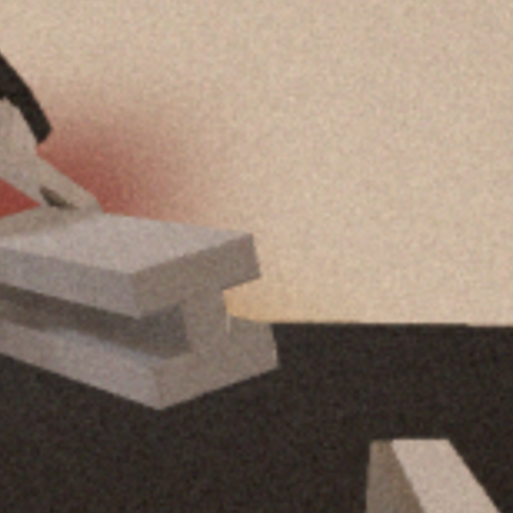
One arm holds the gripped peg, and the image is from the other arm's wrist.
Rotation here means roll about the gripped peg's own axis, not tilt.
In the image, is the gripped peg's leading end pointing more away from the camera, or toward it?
Toward

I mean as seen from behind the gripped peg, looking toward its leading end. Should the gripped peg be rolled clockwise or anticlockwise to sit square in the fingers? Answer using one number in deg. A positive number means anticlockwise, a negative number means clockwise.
-28

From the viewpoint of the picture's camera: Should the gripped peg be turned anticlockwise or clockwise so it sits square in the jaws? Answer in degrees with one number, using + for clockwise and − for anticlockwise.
-28

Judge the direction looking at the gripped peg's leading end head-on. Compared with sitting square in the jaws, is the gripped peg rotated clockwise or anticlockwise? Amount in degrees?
28° clockwise
